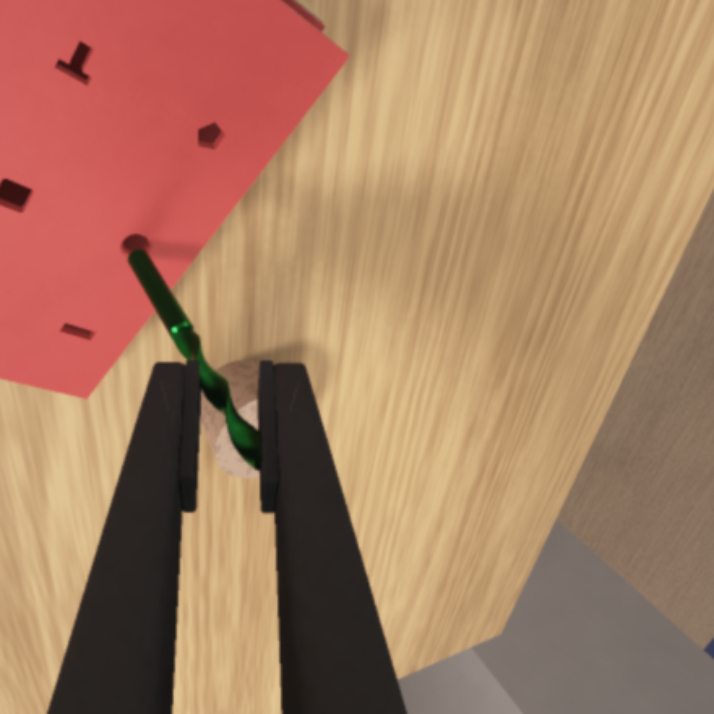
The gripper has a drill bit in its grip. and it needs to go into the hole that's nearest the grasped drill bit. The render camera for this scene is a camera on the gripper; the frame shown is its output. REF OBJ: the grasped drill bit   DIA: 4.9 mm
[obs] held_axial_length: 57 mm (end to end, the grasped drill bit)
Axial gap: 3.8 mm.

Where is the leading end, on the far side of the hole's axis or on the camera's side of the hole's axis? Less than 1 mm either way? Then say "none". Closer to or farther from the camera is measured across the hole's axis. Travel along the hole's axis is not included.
none
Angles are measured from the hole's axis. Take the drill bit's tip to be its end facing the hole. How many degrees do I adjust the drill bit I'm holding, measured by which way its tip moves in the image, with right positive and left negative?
14°
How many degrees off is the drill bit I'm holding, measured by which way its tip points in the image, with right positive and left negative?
-14°
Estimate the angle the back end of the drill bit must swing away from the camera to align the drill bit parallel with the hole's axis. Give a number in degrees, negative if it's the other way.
1
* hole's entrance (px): (135, 246)
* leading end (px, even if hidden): (137, 257)
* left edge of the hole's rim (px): (122, 248)
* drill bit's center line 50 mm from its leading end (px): (241, 429)
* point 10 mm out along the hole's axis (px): (141, 276)
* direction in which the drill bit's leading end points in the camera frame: [-0.43, -0.68, 0.60]
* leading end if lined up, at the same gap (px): (137, 257)
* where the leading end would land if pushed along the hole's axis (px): (135, 246)
